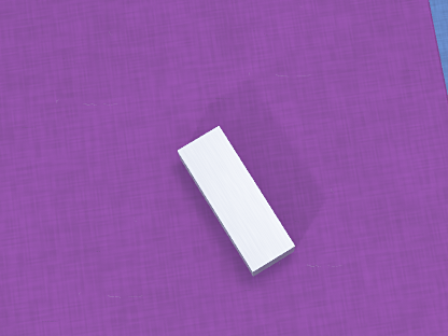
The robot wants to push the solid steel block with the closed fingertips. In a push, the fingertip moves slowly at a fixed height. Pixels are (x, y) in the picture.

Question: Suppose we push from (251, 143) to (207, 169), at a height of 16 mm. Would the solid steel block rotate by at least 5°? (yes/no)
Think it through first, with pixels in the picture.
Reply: In the picture, it goes mostly left.
The center of mass is at (236, 201).
The push's line passes above the center of mass.
Pushing left, above the center of mass, turns it counterclockwise.
Answer: yes
